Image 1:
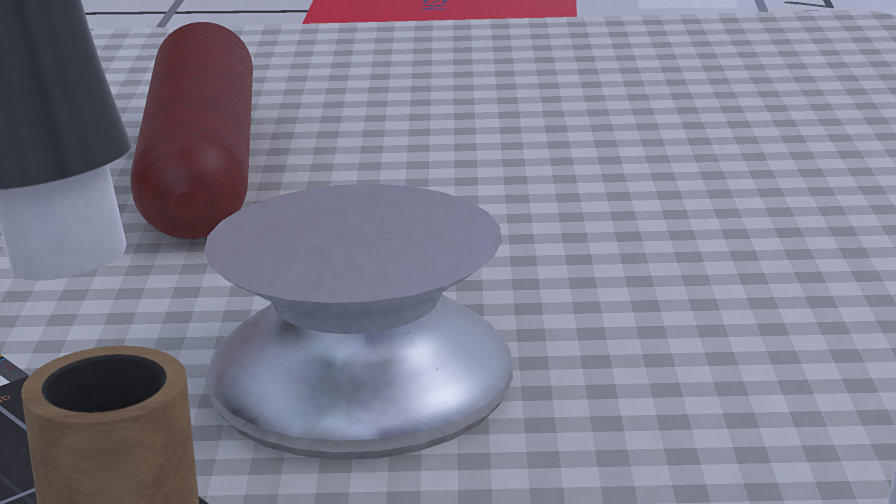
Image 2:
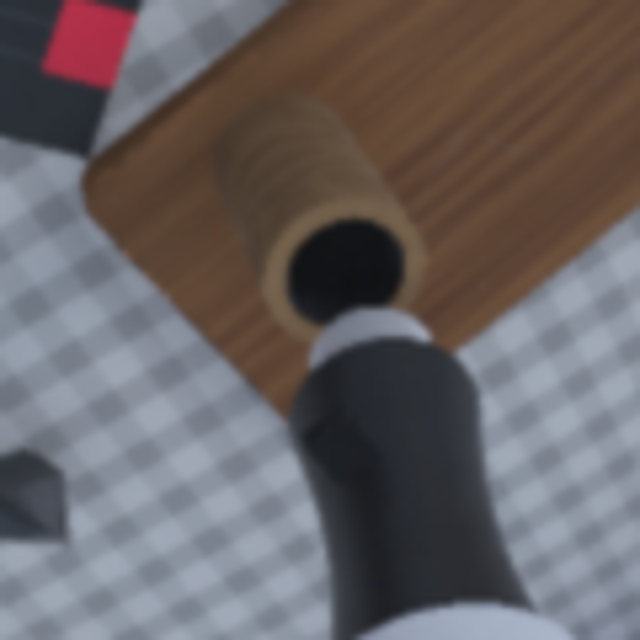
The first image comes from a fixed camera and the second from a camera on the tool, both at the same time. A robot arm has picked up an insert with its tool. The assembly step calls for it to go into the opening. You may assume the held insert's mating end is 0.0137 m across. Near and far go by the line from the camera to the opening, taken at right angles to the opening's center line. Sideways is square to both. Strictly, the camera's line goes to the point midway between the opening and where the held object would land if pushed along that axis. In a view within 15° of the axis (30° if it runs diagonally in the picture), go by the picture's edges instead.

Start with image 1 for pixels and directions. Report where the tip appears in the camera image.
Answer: [70, 260]
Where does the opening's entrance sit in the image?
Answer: [104, 382]
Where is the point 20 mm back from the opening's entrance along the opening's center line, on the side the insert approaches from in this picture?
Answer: [86, 232]
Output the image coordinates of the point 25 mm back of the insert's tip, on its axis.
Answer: [20, 55]
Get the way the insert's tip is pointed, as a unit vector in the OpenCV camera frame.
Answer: [0.16, 0.94, 0.32]
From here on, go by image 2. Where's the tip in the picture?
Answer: [371, 359]
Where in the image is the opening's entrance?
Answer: [346, 274]
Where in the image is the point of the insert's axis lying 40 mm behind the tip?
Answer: [423, 592]
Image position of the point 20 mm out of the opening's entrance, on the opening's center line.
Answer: [393, 359]
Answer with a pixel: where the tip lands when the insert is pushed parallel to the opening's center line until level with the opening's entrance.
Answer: [333, 288]
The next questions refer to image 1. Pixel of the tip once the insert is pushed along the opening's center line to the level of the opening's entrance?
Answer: [85, 385]
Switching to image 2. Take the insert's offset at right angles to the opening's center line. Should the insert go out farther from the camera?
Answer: No
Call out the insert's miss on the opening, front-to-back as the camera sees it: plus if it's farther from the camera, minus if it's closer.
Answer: +0.9 mm
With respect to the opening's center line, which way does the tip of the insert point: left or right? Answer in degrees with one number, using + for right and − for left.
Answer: 8
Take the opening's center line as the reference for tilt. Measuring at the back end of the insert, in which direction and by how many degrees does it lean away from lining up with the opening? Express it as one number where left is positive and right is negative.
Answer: +8°
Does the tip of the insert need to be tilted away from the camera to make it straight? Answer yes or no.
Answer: no
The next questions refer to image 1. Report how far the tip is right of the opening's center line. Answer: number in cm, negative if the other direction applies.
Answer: -0.23
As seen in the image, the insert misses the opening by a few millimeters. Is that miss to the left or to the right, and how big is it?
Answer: To the left, 2.3 mm
